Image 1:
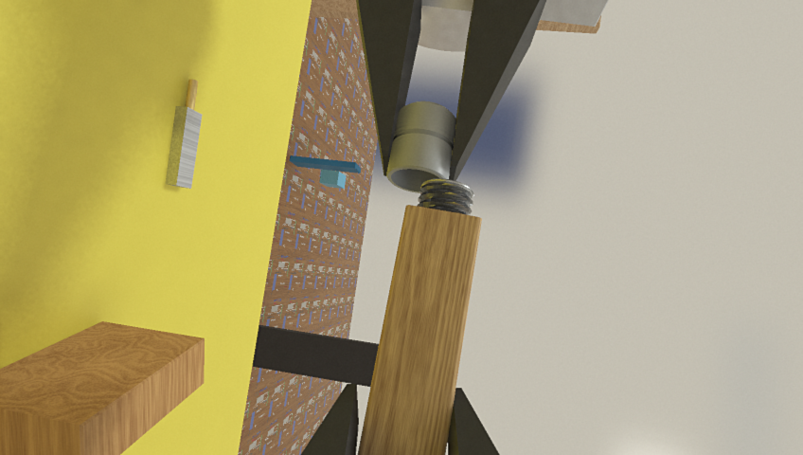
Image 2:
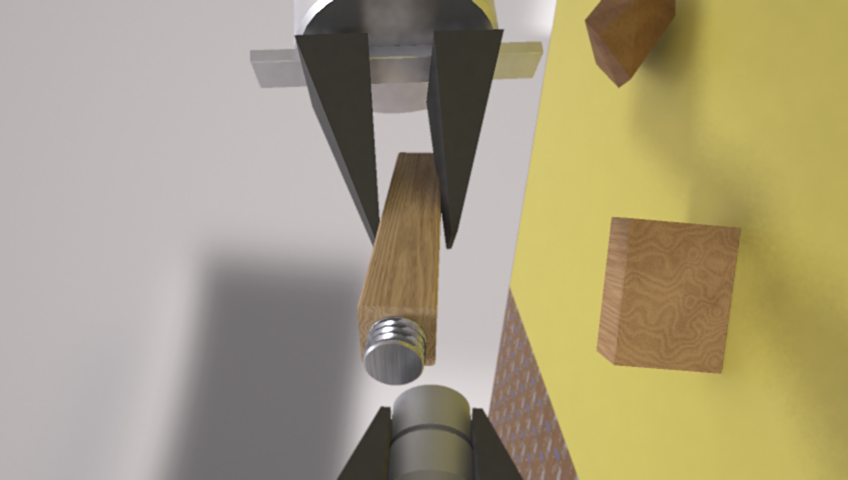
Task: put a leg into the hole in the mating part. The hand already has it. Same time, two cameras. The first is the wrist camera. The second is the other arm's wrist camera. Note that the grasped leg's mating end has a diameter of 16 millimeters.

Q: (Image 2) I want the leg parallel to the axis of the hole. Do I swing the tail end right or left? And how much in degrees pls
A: 2 degrees left
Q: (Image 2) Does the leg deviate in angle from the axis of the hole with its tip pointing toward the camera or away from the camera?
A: toward
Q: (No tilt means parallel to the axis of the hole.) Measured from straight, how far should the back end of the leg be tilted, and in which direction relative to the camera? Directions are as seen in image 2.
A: 2°, toward the camera
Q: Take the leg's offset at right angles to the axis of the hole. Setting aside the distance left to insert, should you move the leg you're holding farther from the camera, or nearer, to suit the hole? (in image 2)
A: Farther
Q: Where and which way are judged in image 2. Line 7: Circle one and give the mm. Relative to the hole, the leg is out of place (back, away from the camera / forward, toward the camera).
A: Forward, toward the camera, 9.2 mm
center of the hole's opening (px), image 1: x=416, y=181
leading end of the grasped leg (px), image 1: x=447, y=189
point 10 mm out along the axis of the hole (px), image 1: x=412, y=210
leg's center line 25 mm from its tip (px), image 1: x=432, y=272
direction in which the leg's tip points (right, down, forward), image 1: [0.19, -0.94, 0.28]
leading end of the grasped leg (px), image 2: x=393, y=365
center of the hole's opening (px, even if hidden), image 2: x=431, y=409
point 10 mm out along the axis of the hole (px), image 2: x=431, y=378
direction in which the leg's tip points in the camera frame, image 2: [-0.05, 0.52, -0.85]
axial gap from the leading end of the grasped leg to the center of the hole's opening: 5.6 mm
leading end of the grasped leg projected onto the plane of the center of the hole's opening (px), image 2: x=392, y=382
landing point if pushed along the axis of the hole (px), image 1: x=449, y=171
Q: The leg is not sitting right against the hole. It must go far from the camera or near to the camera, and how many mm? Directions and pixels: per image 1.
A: Far from the camera, by 9.8 mm.
